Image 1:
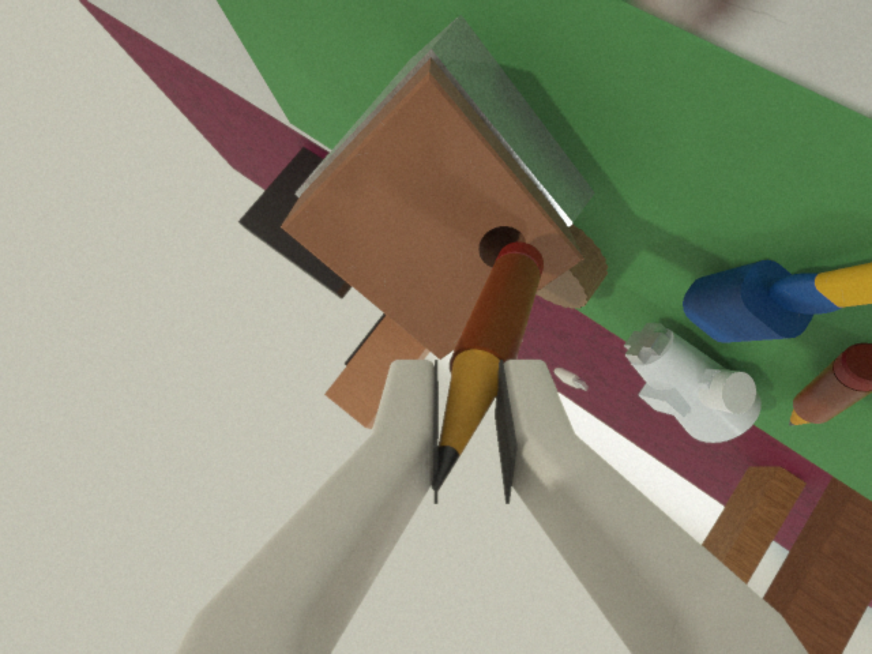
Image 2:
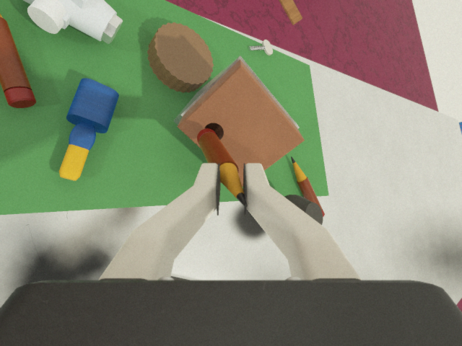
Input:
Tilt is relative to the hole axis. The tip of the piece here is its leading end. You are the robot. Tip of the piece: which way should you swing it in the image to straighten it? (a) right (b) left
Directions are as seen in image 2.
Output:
a

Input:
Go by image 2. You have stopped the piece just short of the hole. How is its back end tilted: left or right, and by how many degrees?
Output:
Right, 17°

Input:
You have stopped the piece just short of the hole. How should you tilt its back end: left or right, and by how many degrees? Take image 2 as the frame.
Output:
Left, 17°

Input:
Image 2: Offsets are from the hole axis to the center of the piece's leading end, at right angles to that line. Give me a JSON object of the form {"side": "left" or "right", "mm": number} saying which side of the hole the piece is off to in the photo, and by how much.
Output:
{"side": "left", "mm": 4.7}

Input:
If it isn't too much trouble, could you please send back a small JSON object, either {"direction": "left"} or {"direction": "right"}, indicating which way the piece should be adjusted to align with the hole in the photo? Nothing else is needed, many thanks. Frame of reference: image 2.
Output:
{"direction": "right"}

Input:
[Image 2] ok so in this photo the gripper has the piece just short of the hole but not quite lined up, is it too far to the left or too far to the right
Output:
too far to the left

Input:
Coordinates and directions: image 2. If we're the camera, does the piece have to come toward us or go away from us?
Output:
toward us

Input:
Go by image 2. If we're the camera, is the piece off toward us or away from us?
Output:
away from us

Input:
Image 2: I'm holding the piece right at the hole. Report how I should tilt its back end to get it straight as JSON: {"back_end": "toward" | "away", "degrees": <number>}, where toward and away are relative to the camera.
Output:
{"back_end": "away", "degrees": 4}

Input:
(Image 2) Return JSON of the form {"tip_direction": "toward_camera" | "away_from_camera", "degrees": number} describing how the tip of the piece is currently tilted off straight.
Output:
{"tip_direction": "away_from_camera", "degrees": 4}
